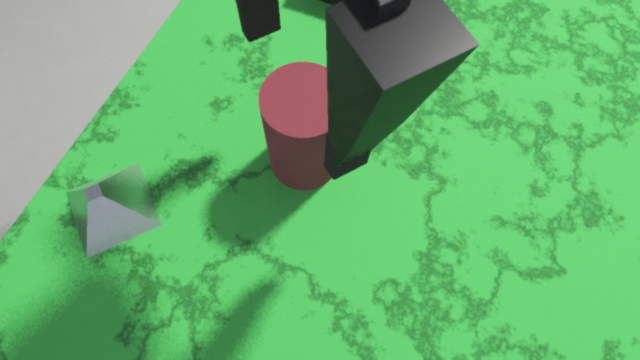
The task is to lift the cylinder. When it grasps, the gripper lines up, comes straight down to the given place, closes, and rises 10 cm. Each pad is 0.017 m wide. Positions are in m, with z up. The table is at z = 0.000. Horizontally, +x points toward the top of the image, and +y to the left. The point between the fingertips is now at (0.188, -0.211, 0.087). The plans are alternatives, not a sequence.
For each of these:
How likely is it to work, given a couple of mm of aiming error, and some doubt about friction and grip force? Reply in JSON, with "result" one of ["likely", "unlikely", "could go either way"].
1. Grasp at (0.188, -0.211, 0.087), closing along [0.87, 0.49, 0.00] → {"result": "unlikely"}
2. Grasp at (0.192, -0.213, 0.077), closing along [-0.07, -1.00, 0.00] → {"result": "could go either way"}
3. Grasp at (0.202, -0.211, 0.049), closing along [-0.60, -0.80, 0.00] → {"result": "likely"}
